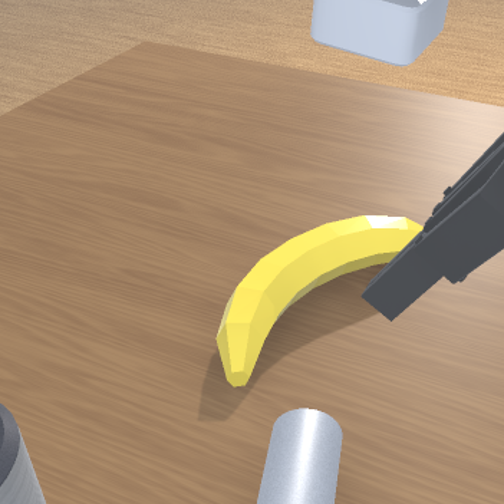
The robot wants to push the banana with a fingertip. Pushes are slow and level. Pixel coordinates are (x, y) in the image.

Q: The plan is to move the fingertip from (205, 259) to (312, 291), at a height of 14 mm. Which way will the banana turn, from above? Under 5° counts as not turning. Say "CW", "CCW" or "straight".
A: CCW
